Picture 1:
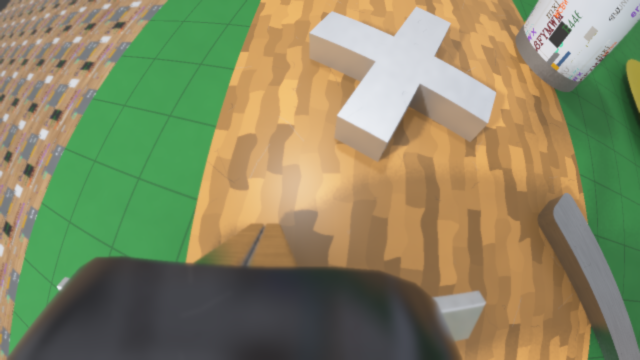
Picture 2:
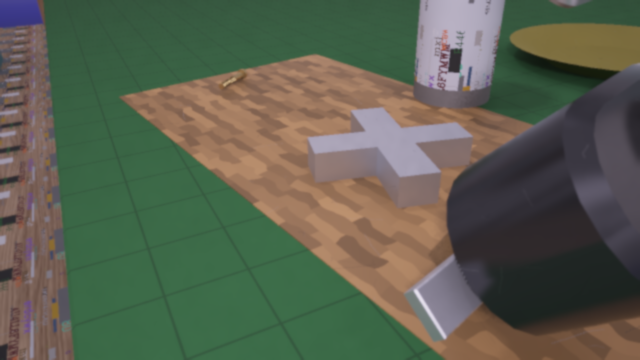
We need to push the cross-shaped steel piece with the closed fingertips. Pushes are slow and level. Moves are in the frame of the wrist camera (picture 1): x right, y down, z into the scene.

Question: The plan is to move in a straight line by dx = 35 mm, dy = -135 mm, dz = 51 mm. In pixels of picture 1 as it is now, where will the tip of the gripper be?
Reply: [341, 6]

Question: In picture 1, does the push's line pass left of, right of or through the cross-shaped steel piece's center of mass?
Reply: Left of it

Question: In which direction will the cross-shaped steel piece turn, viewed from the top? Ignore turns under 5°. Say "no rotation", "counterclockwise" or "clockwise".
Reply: clockwise
